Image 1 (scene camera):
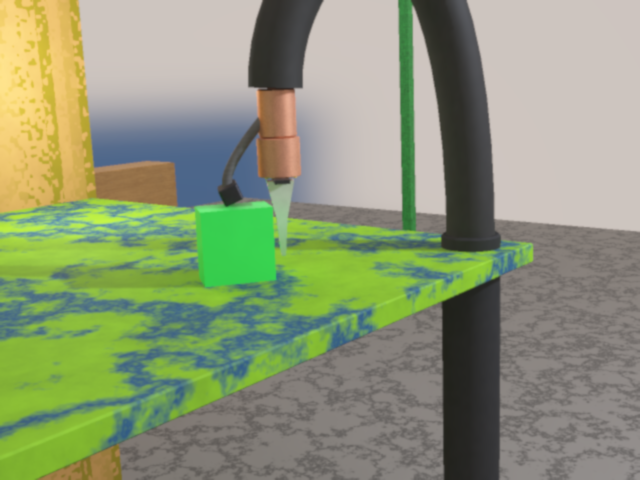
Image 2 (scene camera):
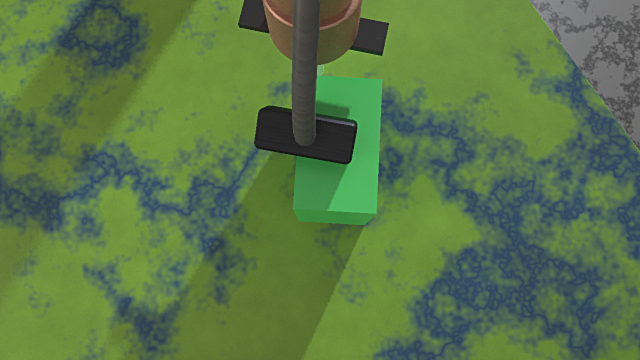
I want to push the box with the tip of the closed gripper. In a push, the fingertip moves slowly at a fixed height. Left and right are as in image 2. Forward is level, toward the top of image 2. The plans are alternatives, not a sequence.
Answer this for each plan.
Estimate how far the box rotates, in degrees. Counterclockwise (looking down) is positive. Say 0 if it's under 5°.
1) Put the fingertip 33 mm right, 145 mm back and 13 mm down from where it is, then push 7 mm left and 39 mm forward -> 0
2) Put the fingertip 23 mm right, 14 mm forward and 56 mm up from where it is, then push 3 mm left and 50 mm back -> 0
